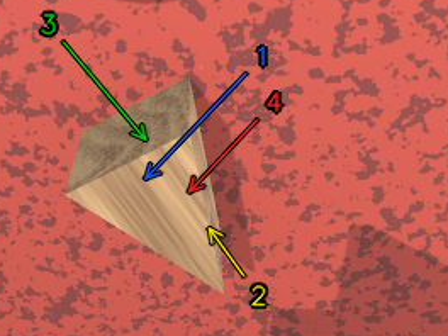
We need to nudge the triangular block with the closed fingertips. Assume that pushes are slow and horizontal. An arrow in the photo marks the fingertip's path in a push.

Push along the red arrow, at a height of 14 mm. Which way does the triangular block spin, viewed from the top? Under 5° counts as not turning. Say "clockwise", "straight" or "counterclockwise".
clockwise
